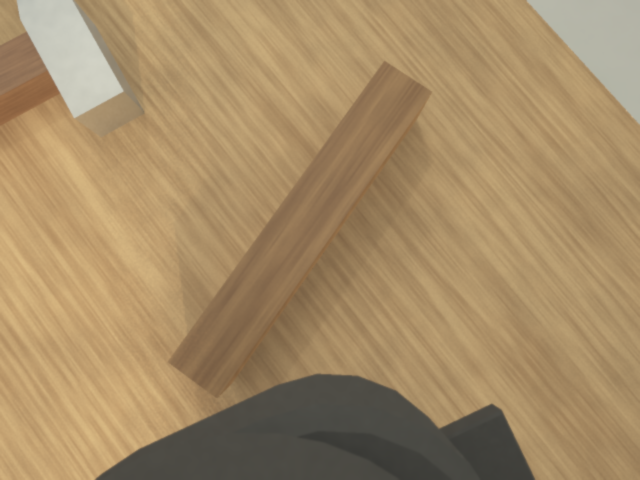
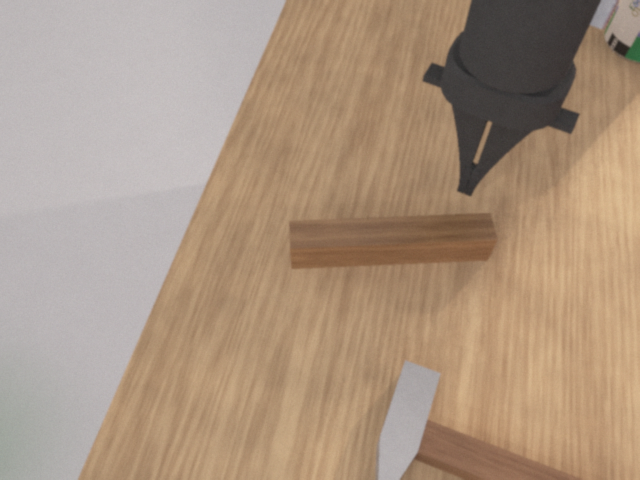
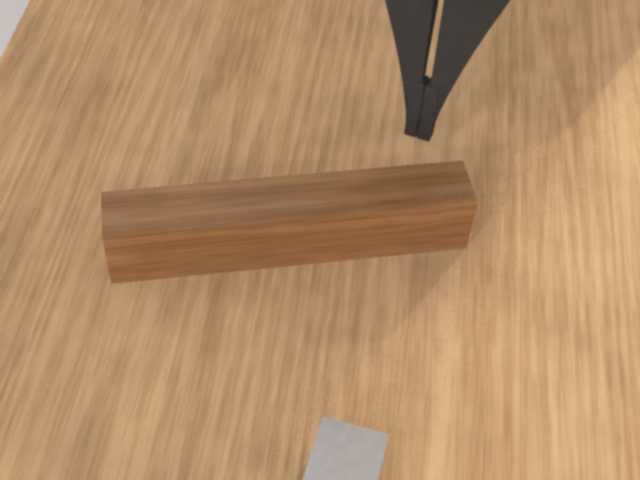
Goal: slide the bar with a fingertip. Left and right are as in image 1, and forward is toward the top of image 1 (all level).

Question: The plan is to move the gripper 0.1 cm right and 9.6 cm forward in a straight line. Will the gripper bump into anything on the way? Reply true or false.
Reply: true
